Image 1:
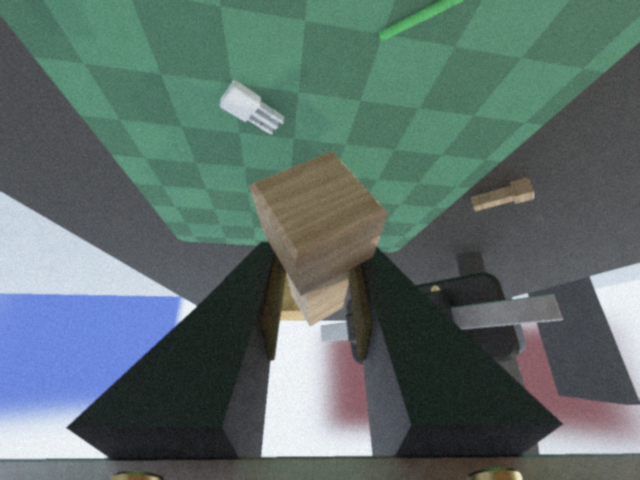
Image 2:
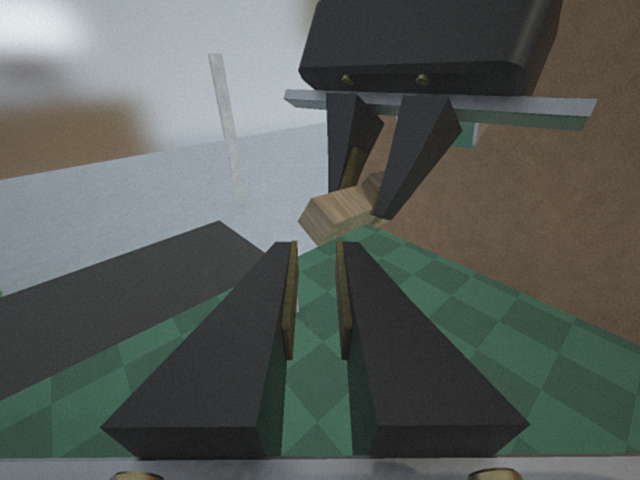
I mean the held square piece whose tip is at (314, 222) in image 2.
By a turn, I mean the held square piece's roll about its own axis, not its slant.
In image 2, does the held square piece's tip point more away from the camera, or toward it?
toward

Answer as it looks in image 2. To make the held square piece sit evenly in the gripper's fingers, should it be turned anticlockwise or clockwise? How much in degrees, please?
anticlockwise, 30 deg

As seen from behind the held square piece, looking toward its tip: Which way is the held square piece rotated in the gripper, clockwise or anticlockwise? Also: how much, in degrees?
anticlockwise, 30 deg

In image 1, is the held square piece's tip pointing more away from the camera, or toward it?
away
